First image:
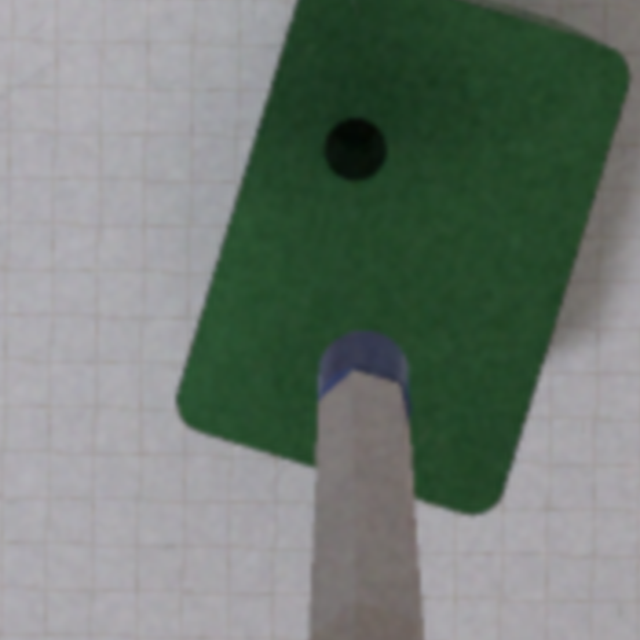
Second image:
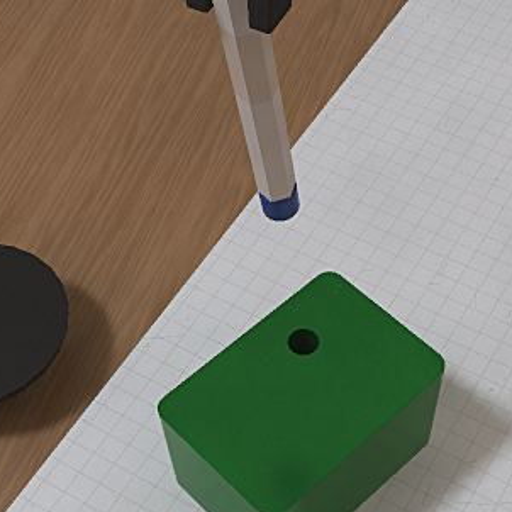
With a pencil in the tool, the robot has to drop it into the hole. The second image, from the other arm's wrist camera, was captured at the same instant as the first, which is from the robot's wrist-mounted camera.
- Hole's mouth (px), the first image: (355, 149)
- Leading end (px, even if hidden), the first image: (363, 368)
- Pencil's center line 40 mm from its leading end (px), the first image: (366, 588)
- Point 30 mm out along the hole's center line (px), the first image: (357, 183)
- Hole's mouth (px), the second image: (303, 341)
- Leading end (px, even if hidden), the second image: (281, 207)
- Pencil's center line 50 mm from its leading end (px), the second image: (255, 84)
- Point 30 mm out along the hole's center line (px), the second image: (302, 289)
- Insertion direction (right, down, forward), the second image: [0.02, 0.50, 0.86]
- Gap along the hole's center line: 81.0 mm
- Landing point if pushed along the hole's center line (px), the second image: (287, 366)
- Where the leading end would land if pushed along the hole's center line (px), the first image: (356, 216)
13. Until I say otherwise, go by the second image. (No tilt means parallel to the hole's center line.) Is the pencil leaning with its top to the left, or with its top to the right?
Top to the left
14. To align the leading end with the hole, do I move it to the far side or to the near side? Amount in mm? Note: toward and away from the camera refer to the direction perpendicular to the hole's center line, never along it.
Far side, 10.1 mm
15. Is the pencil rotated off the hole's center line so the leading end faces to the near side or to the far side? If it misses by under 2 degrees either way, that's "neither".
Far side
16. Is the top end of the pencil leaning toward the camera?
Yes
